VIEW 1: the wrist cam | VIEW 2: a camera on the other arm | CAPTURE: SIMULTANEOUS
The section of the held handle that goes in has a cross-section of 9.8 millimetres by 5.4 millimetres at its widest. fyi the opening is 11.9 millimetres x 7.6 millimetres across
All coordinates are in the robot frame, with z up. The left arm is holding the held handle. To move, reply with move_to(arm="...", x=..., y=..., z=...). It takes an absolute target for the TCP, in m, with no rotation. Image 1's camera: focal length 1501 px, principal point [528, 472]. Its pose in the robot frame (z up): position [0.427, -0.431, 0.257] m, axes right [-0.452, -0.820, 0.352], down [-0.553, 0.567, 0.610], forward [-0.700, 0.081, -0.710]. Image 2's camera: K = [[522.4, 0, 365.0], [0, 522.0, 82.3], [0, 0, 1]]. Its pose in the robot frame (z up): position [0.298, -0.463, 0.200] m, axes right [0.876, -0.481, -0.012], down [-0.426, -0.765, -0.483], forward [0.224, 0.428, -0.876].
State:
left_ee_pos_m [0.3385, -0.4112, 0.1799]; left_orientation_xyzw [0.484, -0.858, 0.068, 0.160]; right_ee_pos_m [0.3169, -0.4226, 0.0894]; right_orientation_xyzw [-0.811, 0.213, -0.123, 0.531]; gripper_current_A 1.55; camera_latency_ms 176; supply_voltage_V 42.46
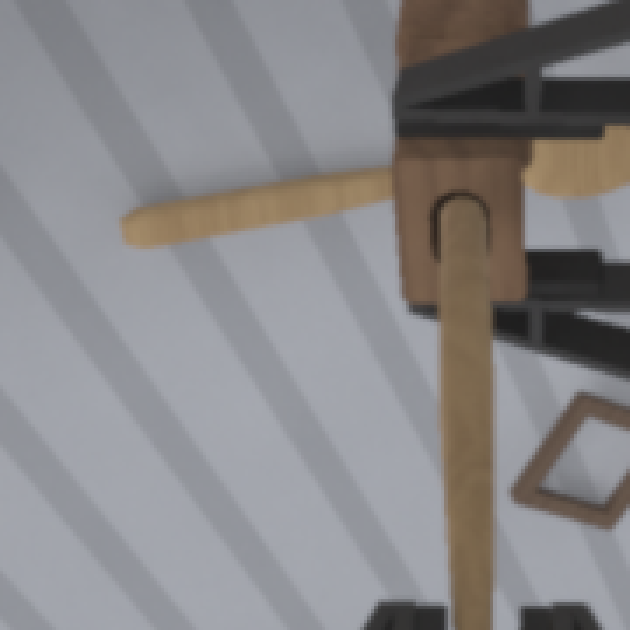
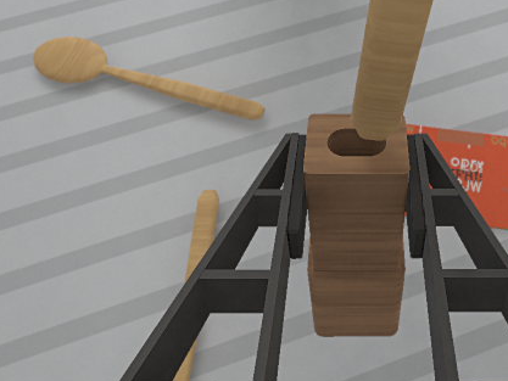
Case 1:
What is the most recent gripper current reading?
1.55 A
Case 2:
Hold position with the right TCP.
move_to(arm="right", x=0.3169, y=-0.4226, z=0.0894)
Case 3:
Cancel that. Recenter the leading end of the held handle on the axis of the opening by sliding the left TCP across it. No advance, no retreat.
move_to(arm="left", x=0.3359, y=-0.4093, z=0.1798)
